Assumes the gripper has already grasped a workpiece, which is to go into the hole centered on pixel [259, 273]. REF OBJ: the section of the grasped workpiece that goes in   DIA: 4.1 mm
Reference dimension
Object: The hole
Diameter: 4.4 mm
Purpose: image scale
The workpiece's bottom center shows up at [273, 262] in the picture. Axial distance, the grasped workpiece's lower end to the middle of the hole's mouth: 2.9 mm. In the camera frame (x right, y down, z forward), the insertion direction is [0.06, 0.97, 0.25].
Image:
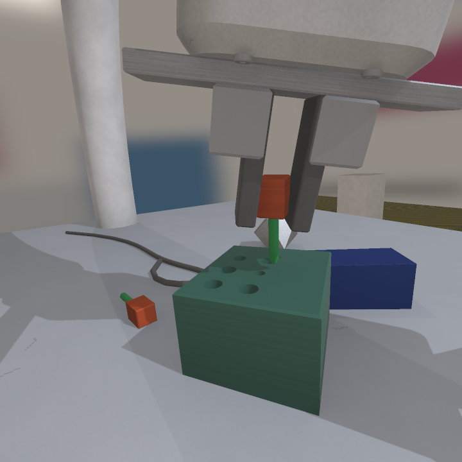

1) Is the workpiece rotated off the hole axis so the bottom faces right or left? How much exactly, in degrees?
1° left

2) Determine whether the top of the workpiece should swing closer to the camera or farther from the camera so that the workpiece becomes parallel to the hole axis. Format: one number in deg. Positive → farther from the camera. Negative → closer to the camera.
7

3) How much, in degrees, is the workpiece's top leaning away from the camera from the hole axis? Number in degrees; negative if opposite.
-7

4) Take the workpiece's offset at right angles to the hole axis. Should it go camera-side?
Yes.

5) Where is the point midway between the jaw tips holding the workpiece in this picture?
[269, 222]

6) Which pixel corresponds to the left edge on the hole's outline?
[254, 273]

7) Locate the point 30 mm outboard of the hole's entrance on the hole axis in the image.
[257, 199]

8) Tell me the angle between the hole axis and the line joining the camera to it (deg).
66

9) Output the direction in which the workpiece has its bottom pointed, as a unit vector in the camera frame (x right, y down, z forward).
[0.07, 0.93, 0.36]

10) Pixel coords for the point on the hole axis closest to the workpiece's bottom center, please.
[259, 266]

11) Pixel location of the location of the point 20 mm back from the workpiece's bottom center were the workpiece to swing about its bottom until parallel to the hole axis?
[272, 215]

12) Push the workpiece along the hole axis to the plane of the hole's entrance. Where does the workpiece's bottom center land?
[274, 269]
